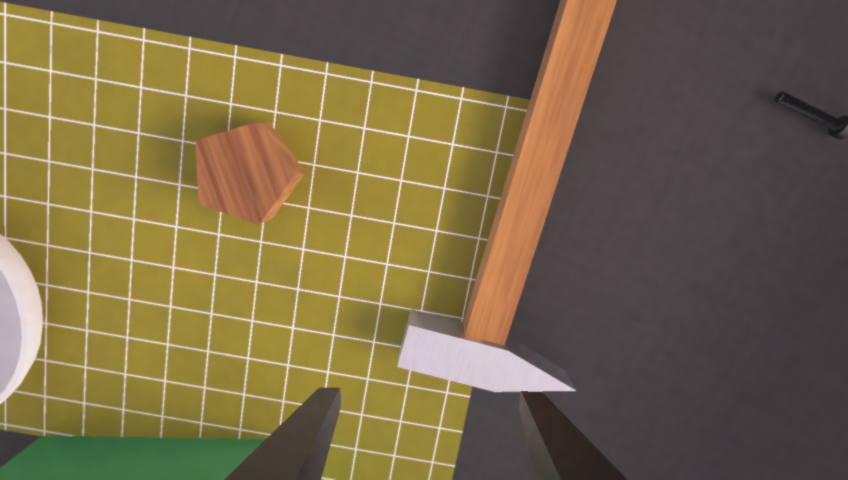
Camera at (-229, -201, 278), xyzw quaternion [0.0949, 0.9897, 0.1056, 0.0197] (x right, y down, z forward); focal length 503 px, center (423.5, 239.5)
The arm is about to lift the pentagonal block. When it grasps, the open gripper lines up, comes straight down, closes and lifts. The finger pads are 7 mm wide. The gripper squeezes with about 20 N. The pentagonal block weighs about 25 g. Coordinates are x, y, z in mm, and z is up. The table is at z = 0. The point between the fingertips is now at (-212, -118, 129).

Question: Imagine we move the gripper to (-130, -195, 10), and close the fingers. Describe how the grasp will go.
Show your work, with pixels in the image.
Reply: Open fingertips: (200, 177) and (308, 178)
Their height above the table: 10 mm
Way in: clear.
The fingers overlap it by 13 mm from their tips.
Width at the pads: 49 mm
Once gripped, the pads press on it head-on.
Weight: about 25 g
Center of mass: (248, 172), 4 mm horizontally from the middle of where it's gripped
The pads can hold that.
Answer: It's held firmly, and lifts cleanly.
